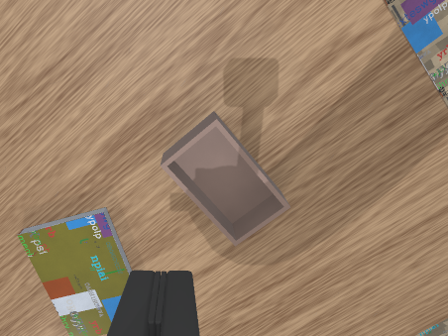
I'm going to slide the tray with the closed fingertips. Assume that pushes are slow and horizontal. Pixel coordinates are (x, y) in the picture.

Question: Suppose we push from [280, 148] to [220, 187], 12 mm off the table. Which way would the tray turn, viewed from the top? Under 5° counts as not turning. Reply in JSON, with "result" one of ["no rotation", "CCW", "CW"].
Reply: {"result": "CW"}
